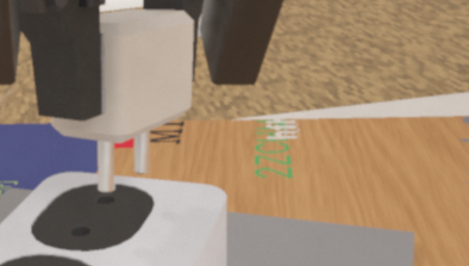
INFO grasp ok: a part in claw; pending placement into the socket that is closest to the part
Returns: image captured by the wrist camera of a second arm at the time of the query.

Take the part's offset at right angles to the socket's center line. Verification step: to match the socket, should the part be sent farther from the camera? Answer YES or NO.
YES
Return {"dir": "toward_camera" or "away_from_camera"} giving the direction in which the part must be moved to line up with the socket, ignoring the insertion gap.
{"dir": "away_from_camera"}
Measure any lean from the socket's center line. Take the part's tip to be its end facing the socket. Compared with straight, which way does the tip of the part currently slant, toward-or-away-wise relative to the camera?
Toward the camera
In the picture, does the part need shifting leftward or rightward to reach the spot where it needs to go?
It needs shifting leftward.
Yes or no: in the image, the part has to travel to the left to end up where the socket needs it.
Yes
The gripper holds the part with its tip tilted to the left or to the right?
The tip is tilted to the left.
